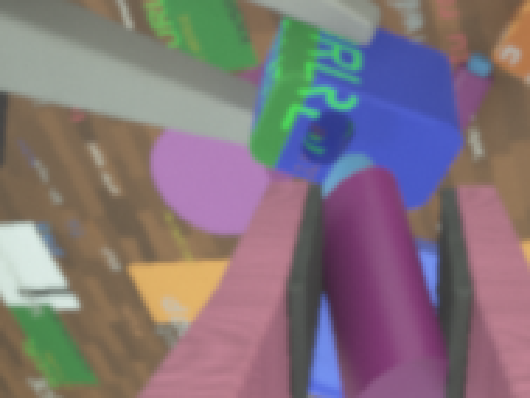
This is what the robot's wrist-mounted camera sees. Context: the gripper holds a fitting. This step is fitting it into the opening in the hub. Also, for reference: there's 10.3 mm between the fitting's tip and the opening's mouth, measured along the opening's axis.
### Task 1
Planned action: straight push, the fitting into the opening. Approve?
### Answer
Not yet. Swing the fitting's back end 11° to the left and 4° nearer to the camera, pivoting on its tip. Move the fitting 3.6 mm to the left. Then slide it straight in.
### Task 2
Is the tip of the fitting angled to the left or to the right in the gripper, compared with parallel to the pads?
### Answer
left
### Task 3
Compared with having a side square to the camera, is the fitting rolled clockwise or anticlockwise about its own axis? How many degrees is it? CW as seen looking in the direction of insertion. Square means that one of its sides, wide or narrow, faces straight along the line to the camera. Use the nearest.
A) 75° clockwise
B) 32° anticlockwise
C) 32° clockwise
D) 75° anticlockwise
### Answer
C
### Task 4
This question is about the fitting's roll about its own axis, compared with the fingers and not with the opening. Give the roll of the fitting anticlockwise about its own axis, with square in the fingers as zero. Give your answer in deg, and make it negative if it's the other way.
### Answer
-23
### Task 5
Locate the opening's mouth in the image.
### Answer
(327, 138)
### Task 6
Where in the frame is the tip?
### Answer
(347, 177)
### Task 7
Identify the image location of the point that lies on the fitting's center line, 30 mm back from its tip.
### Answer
(385, 337)
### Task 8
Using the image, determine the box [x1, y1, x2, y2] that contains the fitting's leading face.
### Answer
[323, 153, 372, 200]
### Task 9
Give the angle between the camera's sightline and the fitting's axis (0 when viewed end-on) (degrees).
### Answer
46°
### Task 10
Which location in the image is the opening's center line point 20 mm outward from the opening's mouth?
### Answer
(321, 220)
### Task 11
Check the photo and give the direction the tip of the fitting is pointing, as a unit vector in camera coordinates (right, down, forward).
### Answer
[-0.19, -0.69, 0.70]
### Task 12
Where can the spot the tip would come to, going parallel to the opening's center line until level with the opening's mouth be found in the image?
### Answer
(349, 138)
